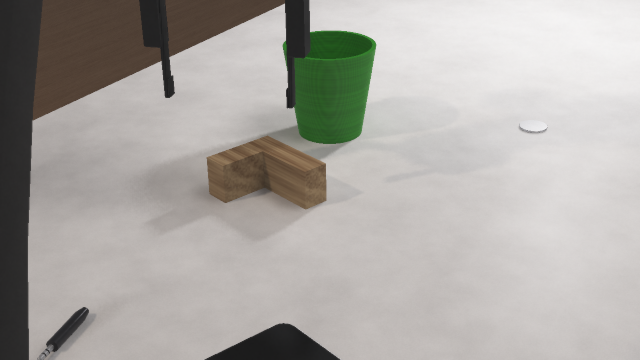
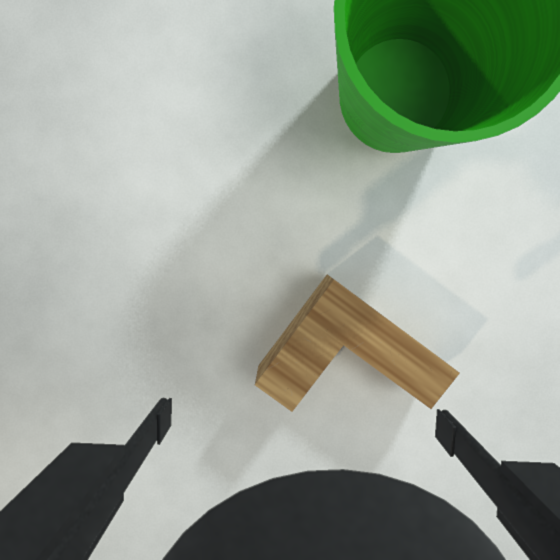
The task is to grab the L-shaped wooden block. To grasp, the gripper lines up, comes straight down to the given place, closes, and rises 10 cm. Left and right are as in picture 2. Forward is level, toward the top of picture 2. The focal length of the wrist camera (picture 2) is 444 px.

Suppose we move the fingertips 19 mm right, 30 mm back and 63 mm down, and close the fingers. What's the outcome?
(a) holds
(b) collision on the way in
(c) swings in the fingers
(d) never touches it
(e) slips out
d
